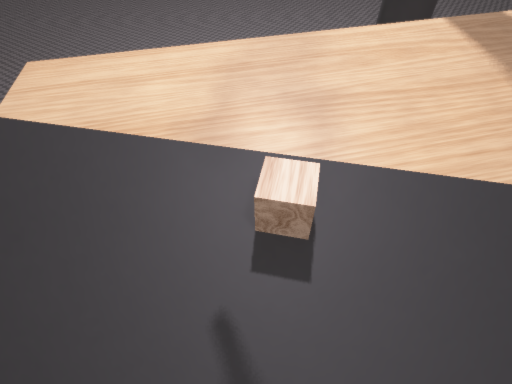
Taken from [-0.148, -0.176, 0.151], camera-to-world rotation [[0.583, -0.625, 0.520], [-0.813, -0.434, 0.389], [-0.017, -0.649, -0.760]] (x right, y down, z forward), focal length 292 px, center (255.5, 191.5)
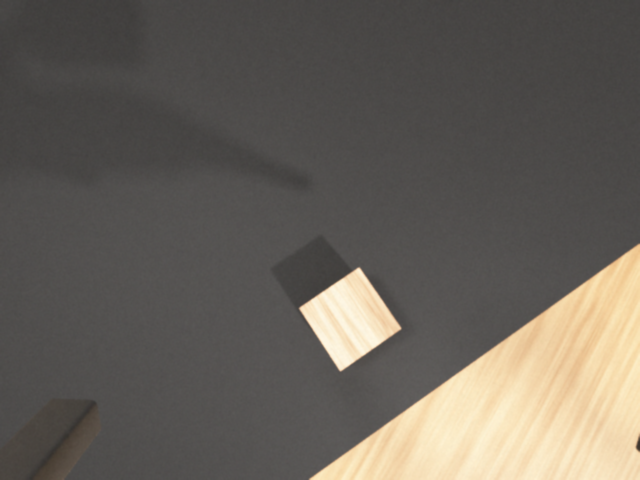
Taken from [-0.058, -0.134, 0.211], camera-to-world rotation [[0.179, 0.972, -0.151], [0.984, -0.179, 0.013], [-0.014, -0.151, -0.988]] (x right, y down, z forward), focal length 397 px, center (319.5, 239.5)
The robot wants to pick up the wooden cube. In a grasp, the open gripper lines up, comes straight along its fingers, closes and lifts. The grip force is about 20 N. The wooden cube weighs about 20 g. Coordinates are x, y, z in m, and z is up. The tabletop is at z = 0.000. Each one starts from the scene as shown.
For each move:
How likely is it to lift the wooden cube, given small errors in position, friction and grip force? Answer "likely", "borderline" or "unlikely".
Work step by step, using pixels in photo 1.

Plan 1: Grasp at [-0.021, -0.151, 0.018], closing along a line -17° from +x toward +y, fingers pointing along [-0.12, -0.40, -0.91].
Open fingertips: [287, 228] and [396, 152]
Their height above the table: 0.018 m
Way in: a finger hits the wooden cube at [275, 200].
Answer: unlikely

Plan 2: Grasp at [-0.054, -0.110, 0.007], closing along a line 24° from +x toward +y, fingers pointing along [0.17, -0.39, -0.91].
Open fingertips: [243, 273] and [274, 150]
Their height above the table: 0.007 m
Way in: clear.
The fingers overlap it by 0.006 m from their tips.
Width at the pads: 0.031 m
Once gripped, the pads press on it head-on.
Weight: about 20 g
Center of mass: [286, 197]
The pads can hold that.
Answer: likely

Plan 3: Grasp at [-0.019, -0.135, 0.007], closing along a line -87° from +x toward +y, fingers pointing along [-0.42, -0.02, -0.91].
Open fingertips: [260, 157] and [398, 215]
Their height above the table: 0.007 m
Way in: clear.
Between the pads: nothing. They close 0.008 m to the side of it.
Answer: unlikely

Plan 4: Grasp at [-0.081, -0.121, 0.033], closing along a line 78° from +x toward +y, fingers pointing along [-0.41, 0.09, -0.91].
Open fingertips: [192, 163] and [326, 282]
Their height above the table: 0.033 m
Way in: clear.
Between the pads: nothing. They close 0.007 m to the side of it.
Answer: unlikely

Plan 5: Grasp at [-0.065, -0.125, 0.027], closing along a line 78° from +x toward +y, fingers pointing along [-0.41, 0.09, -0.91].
Open fingertips: [218, 158] and [349, 265]
Their height above the table: 0.027 m
Way in: clear.
The fingers overlap it by 0.006 m from their tips.
They meet a corner or a slope.
That's too steep for friction to hold.
Answer: unlikely

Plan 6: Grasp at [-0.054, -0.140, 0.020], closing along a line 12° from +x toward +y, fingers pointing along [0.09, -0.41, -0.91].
Open fingertips: [273, 291] and [328, 156]
Their height above the table: 0.020 m
Way in: clear.
The fingers overlap it by 0.015 m from their tips.
Width at the pads: 0.032 m
Once gripped, the pads press on it head-on.
Weight: about 20 g
Center of mass: [286, 197]
The pads can hold that.
Answer: likely
